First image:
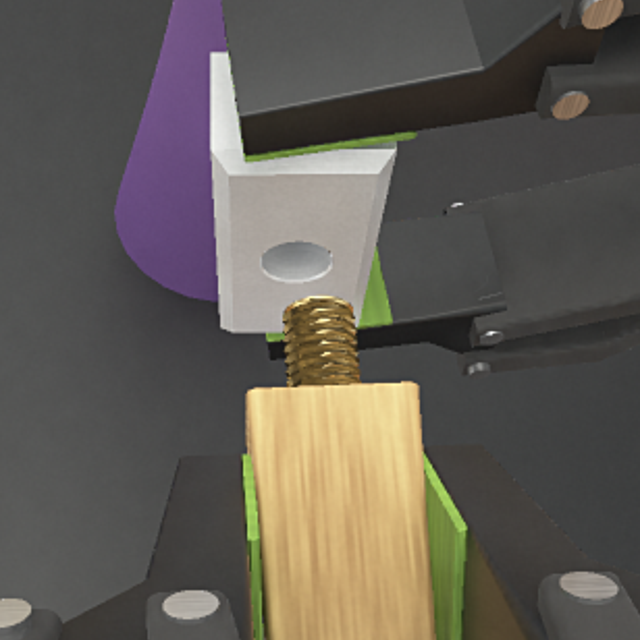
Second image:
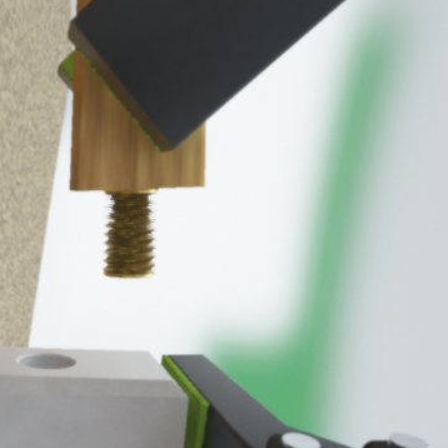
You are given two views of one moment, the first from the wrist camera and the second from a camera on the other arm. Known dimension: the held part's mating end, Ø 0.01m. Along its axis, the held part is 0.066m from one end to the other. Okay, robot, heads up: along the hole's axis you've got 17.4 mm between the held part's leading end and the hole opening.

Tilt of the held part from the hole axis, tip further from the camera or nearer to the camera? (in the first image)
nearer

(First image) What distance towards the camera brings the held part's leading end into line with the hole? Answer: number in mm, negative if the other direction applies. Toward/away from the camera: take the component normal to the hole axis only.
-14.3

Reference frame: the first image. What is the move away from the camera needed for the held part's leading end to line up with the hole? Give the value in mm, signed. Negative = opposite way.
+14.3

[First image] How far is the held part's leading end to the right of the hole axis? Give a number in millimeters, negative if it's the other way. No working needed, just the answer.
+2.8

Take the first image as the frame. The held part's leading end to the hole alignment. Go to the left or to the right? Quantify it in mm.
2.8 mm left

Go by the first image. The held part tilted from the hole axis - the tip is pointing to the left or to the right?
left
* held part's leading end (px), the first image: x=318, y=311
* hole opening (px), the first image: x=296, y=263
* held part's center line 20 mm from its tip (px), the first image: x=329, y=450
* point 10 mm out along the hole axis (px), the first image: x=298, y=317
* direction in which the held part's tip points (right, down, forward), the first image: [-0.05, -0.92, 0.38]
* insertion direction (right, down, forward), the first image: [-0.02, -0.90, 0.43]
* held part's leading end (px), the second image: x=128, y=275
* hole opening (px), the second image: x=46, y=360
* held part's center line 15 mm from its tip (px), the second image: x=130, y=191
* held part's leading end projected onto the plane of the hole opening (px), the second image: x=122, y=365
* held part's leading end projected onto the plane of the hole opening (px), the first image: x=312, y=206
